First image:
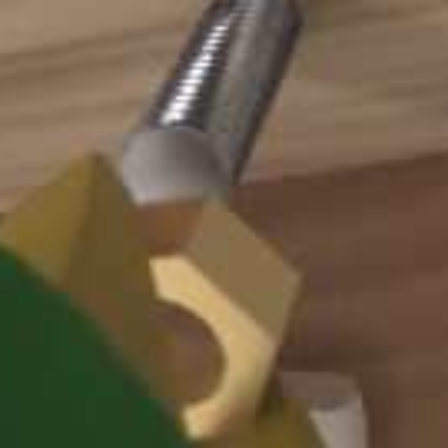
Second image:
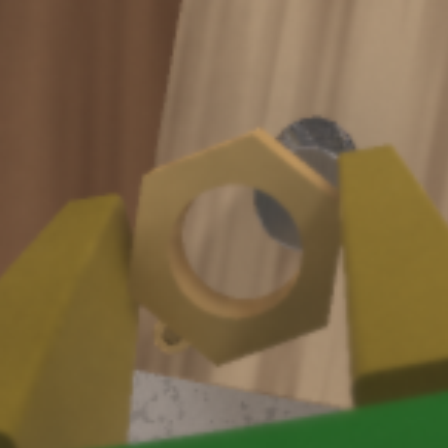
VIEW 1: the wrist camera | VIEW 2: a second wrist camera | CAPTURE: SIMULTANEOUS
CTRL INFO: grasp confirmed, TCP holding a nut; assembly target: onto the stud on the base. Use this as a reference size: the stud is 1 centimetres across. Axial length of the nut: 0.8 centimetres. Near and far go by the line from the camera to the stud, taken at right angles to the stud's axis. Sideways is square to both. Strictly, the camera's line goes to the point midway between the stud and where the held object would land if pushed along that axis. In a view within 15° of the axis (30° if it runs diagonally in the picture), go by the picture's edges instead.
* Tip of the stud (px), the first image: (174, 177)
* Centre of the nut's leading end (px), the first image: (189, 286)
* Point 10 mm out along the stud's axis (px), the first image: (140, 242)
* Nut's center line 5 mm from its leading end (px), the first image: (170, 325)
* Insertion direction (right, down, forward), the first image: [0.24, -0.44, 0.87]
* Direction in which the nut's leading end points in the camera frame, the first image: [0.26, -0.46, 0.85]
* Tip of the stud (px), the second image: (306, 199)
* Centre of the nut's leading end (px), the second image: (244, 237)
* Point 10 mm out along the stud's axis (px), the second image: (302, 216)
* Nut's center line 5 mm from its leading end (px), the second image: (239, 245)
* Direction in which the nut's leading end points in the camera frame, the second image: [0.06, 0.04, 1.00]
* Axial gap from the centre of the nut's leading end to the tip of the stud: 9.9 mm
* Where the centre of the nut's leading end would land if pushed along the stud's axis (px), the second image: (252, 218)
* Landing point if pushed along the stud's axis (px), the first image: (219, 220)
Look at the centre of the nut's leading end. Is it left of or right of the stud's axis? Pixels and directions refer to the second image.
Left
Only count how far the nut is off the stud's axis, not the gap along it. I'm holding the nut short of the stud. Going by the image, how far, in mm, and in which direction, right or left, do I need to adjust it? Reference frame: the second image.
4.9 mm, right
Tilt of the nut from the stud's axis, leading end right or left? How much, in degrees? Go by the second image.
1° right
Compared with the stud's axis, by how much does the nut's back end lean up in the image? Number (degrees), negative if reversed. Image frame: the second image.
2
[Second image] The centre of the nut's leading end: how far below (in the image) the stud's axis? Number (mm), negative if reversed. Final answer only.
1.8
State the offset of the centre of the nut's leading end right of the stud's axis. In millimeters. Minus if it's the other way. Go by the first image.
4.9
